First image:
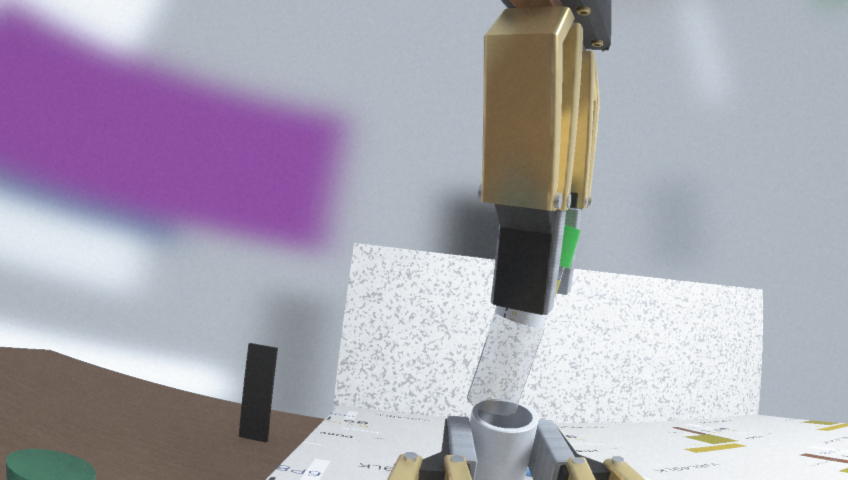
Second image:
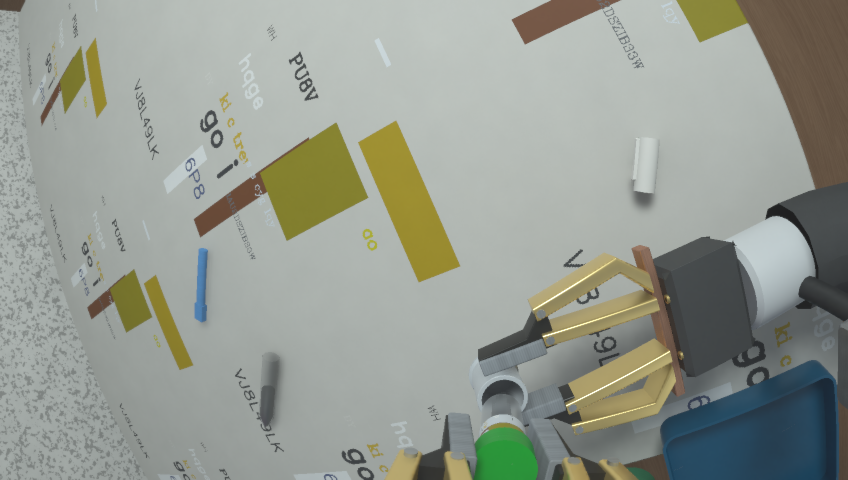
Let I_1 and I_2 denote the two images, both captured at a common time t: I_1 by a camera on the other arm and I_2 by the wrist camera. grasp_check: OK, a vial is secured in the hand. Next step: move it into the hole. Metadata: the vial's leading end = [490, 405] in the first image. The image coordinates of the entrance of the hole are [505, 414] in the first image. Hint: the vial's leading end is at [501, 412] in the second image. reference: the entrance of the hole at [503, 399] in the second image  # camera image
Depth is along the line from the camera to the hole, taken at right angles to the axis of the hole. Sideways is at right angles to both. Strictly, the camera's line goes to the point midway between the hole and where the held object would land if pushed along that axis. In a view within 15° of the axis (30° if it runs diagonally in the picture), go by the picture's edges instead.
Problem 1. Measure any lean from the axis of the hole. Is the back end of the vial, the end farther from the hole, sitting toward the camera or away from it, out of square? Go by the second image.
Toward the camera
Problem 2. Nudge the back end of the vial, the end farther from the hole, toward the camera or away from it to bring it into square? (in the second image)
Away from it
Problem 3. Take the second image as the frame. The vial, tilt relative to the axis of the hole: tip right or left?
Right
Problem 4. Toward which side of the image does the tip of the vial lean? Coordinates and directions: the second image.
Right
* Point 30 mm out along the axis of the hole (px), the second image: [512, 425]
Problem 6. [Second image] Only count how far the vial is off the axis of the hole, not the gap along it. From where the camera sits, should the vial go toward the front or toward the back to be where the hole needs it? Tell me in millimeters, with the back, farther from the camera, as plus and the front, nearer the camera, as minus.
-5.9 mm
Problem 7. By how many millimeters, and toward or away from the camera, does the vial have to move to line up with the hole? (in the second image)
5.9 mm toward the camera.
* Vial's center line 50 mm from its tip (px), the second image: [502, 446]
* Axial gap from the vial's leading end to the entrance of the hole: 2.0 mm
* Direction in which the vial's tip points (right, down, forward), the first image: [-0.27, 0.96, 0.06]
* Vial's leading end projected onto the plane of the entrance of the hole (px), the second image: [500, 410]
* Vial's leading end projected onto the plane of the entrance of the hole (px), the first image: [489, 409]
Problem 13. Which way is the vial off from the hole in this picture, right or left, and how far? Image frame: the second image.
Left, 3.0 mm
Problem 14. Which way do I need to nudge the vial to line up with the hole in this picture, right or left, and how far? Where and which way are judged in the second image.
Right, 3.0 mm
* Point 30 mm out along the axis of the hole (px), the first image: [516, 344]
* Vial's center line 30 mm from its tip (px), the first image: [514, 336]
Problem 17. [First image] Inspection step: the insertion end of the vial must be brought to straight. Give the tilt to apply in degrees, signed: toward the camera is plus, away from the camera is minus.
-6°
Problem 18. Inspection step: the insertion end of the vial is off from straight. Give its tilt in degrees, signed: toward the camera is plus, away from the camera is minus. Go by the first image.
6°
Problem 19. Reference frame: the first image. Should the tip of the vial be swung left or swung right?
It should be swung right.
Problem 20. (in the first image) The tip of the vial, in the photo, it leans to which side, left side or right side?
left
